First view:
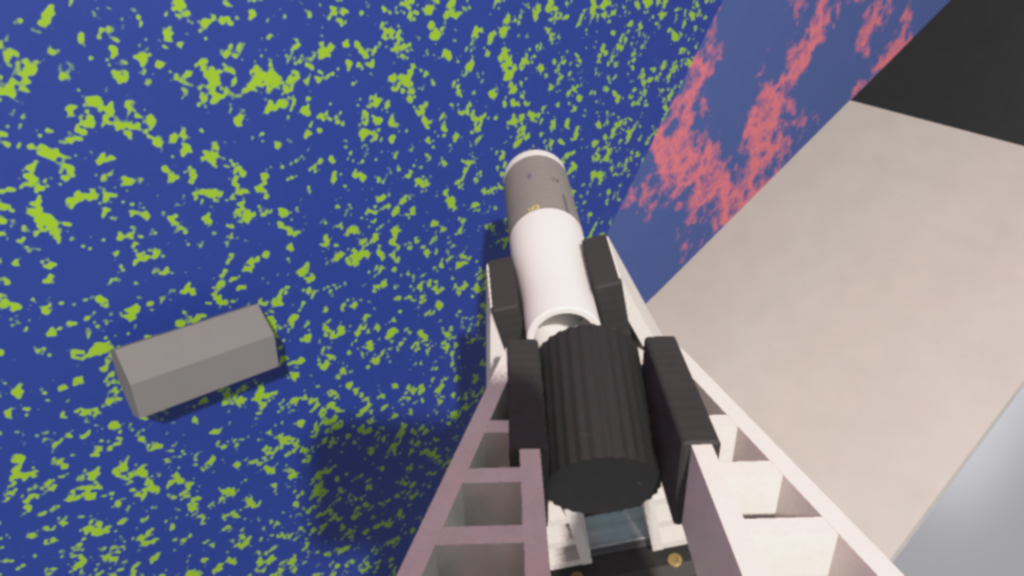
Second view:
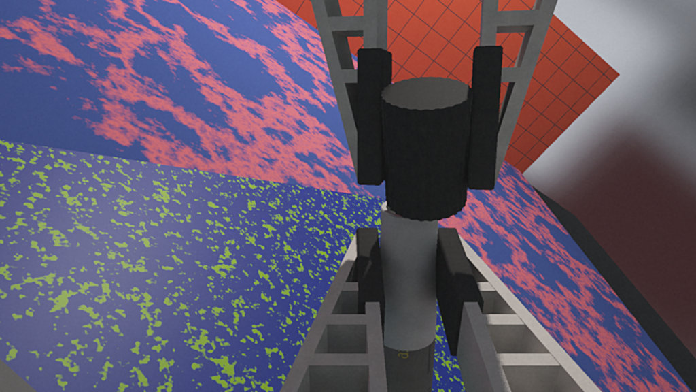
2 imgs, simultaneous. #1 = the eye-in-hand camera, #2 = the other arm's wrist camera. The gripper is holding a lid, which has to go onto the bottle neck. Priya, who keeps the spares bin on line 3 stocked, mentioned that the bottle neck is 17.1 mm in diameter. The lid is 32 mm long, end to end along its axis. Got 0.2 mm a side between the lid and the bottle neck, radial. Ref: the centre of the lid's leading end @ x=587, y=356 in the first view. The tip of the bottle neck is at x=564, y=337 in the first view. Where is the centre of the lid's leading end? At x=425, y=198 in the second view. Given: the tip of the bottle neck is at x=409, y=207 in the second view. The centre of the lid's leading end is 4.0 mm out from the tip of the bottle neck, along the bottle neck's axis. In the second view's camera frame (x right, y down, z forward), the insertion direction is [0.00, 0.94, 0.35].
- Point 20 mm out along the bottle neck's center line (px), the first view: x=576, y=398
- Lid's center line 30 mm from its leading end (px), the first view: x=601, y=478
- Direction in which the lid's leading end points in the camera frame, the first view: [-0.02, -0.73, 0.68]
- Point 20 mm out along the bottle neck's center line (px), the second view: x=412, y=140
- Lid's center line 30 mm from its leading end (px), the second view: x=426, y=98
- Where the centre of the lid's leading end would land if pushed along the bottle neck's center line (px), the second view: x=425, y=211
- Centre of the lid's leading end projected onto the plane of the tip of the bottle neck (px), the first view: x=584, y=345

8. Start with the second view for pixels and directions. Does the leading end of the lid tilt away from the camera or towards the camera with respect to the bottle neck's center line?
Away

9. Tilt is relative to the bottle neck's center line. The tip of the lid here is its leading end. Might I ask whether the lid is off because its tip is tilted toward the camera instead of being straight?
No

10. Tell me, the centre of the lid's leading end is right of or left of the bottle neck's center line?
Right

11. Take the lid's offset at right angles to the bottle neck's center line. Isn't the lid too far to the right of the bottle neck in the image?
Yes

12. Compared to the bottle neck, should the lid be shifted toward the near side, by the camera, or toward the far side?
Toward the far side, 2.8 mm.

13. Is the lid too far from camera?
No

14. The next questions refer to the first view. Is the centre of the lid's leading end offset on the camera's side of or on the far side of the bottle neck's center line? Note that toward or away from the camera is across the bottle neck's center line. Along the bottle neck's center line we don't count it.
Far side

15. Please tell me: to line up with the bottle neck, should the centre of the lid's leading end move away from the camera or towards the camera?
Towards

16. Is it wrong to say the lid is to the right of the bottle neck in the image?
No

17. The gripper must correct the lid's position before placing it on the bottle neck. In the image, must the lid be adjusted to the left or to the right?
To the left
